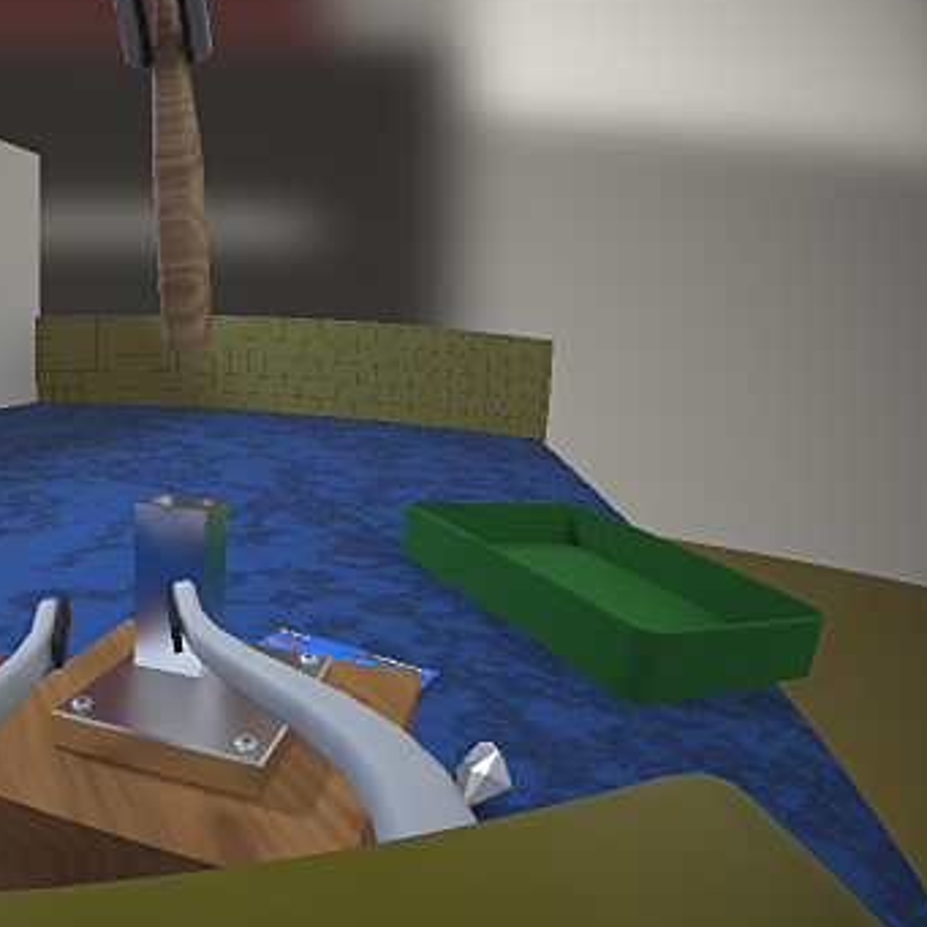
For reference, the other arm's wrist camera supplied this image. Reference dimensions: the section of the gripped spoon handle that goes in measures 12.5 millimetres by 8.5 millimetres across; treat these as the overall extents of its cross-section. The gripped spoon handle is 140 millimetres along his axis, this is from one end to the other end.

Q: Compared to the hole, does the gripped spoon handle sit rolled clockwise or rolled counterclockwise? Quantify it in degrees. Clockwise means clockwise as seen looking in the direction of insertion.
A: 4 degrees counterclockwise

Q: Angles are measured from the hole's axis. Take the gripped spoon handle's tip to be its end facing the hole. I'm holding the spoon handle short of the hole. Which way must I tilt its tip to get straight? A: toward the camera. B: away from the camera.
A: B

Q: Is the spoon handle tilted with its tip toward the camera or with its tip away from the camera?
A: It's tilted 3° with its tip toward the camera.

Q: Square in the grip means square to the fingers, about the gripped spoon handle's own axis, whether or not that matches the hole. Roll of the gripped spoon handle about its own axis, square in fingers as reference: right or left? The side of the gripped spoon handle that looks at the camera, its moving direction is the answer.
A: Left

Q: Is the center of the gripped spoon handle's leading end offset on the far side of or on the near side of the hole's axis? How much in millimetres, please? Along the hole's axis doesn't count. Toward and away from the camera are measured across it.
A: Unclear from this view: probably between 4.0 mm to the near side and 10.0 mm to the far side. I'd look again from closer, or from another side.

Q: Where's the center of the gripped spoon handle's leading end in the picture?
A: (188,352)

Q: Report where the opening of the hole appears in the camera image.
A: (182,501)

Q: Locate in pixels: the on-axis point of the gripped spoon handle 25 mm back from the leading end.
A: (182,252)

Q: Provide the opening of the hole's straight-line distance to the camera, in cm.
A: 19.5 cm

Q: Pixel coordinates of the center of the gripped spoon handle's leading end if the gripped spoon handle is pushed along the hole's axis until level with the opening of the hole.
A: (185,498)

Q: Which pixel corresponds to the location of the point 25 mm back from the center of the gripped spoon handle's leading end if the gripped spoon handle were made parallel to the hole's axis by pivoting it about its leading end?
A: (188,251)
